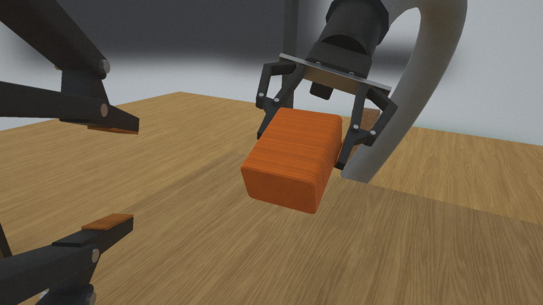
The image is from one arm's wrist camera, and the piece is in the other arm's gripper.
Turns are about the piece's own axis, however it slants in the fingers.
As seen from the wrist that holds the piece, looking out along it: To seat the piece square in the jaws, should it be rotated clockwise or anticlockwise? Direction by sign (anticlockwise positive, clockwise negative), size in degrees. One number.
15
